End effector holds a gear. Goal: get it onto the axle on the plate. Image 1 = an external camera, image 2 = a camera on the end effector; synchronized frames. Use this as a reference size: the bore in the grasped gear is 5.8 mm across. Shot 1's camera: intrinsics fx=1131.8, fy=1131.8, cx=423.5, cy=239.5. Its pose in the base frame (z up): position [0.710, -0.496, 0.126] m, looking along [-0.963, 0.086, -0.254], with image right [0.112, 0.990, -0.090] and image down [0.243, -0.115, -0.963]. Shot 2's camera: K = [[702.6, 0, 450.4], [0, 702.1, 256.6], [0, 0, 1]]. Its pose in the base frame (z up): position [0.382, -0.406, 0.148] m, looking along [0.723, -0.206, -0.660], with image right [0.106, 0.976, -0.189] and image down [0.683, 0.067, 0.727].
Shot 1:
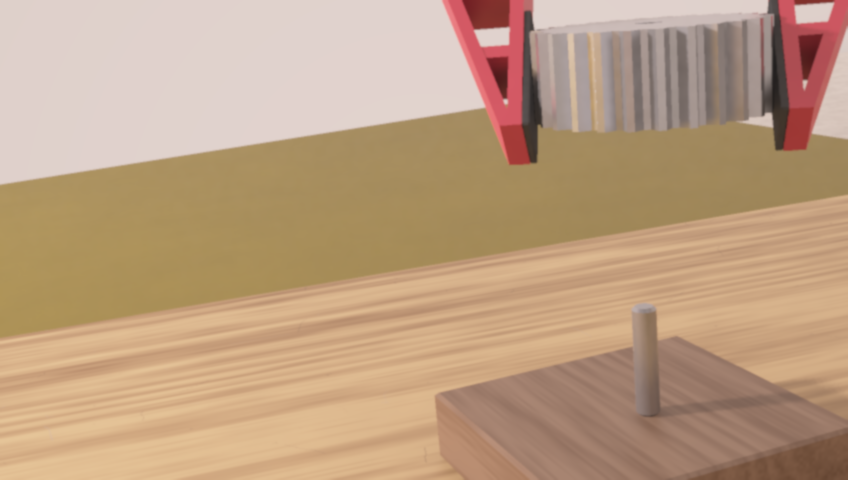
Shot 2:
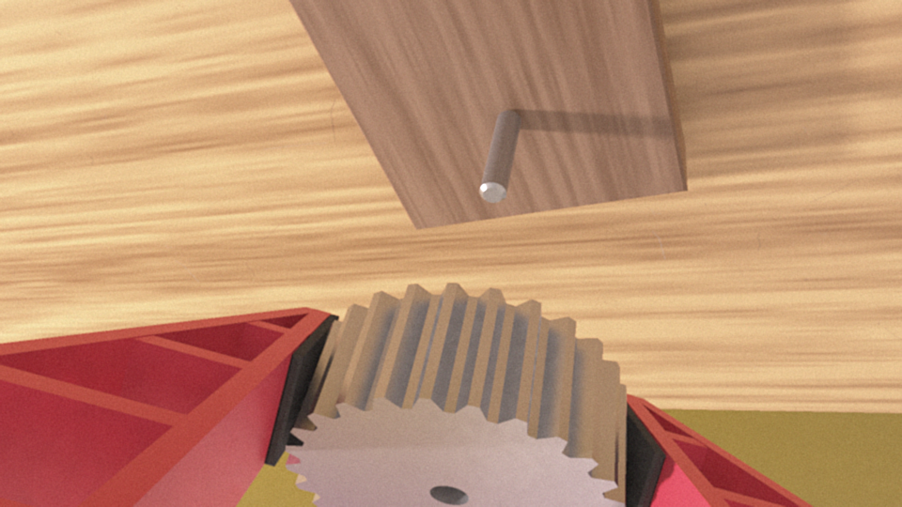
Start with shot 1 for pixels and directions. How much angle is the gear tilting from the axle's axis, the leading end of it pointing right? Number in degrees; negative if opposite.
0
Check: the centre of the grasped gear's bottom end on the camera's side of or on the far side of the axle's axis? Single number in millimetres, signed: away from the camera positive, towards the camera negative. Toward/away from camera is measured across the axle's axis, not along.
-2
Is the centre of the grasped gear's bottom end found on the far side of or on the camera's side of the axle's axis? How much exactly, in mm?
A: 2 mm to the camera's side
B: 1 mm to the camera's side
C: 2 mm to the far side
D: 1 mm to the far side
A
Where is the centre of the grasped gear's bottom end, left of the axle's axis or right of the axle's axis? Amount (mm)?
3 mm right
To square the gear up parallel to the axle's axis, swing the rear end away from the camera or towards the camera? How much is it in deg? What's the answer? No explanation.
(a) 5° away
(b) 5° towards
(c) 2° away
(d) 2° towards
d
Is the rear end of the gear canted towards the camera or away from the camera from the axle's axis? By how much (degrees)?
2° away
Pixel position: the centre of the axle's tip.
(643, 306)
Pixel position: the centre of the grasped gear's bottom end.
(652, 114)
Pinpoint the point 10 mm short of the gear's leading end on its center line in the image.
(650, 67)
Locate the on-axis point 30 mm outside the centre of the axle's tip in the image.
(638, 174)
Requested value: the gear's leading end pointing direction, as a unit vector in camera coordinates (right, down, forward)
[0.08, 0.97, 0.22]
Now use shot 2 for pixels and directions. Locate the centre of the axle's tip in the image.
(492, 195)
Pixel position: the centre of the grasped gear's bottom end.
(470, 385)
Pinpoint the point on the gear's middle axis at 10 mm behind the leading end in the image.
(460, 440)
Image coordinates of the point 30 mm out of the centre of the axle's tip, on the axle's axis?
(466, 311)
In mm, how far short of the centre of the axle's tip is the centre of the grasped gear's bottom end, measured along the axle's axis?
43 mm
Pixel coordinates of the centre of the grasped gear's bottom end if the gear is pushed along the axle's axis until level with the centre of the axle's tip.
(506, 206)
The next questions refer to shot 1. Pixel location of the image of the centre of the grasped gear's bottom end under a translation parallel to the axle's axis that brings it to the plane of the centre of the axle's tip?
(659, 308)
